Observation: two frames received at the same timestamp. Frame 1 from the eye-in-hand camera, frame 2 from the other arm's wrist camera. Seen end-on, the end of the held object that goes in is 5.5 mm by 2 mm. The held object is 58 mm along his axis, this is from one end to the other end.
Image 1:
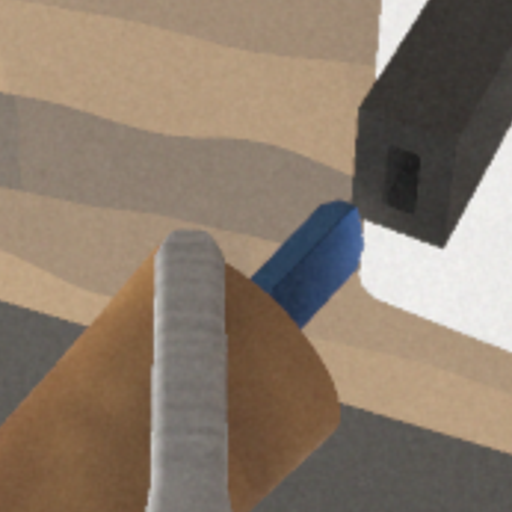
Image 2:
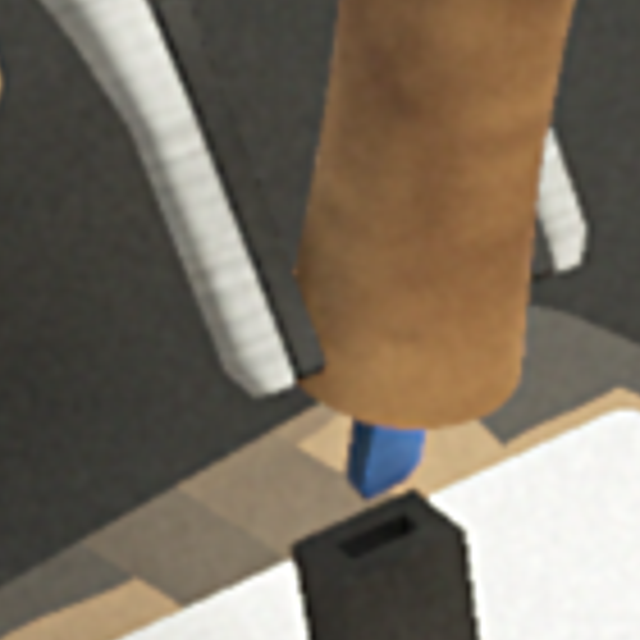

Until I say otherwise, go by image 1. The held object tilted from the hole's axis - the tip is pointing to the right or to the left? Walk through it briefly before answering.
Tip at (352,222)
20 mm back along its center line: (158,428)
If it were straight, that would be at (221,440)
The difference has a component of 61.8 px to the left
At about 16.75 px/mm, that's 61.8 / 16.75 = 3.7 mm
Its tail end leans asin(3.7 / 20) = 11° that way, so its tip points to the right
Answer: Right

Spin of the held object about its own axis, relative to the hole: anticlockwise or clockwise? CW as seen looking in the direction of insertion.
Anticlockwise

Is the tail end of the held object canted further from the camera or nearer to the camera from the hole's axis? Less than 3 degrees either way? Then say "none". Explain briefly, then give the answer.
If it were straight, the held object would be seen about 50° from end-on
It's seen about 62° from end-on
Its tail end leans 62 - 50 = 12° further from the camera, so its tip points nearer to the camera
Answer: Further

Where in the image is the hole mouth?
(401,180)

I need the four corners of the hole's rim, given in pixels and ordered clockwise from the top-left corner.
(387,143), (421,155), (414,215), (382,203)

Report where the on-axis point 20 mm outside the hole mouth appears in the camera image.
(278,388)

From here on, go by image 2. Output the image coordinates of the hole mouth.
(378,536)

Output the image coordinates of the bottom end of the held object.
(380,484)

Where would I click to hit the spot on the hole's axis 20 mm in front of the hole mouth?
(340,291)

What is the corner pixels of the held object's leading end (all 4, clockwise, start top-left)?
(352,489), (394,468), (408,479), (366,501)

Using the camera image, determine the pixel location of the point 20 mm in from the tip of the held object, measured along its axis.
(416,252)

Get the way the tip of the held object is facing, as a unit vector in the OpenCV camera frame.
[-0.21, 0.70, 0.68]

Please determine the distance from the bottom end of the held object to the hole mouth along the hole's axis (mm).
5.2 mm

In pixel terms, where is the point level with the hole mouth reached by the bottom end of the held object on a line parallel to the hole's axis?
(389,545)

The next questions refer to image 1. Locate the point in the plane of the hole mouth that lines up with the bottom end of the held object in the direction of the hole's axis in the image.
(382,173)
